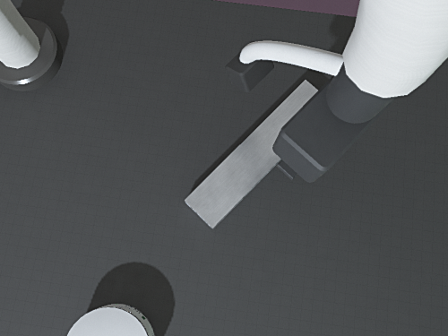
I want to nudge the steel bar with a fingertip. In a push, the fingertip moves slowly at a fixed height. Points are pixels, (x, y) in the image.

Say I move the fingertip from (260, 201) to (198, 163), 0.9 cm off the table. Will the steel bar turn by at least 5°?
Yes
